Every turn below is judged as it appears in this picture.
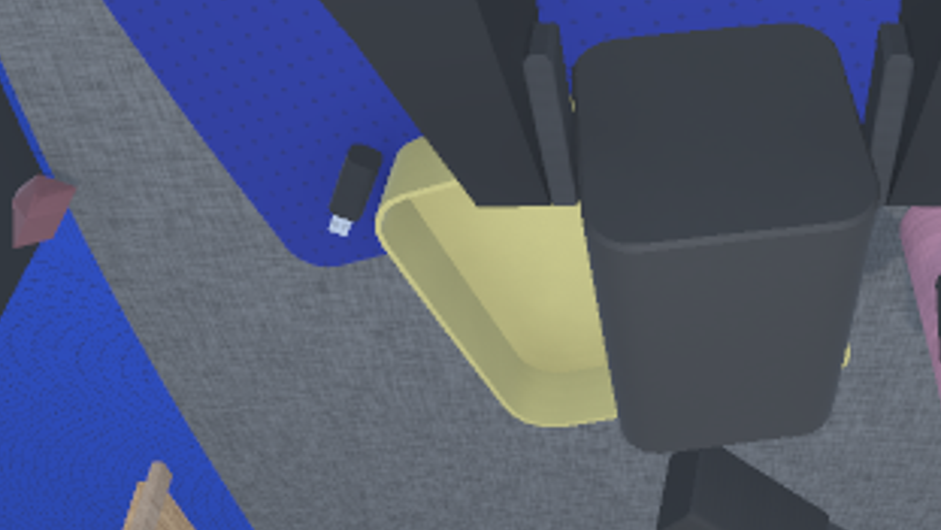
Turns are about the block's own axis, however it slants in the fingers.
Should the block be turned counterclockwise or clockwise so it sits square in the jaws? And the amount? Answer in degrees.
clockwise, 8 deg
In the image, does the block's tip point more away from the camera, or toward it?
away
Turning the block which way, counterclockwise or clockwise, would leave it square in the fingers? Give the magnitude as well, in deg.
clockwise, 8 deg
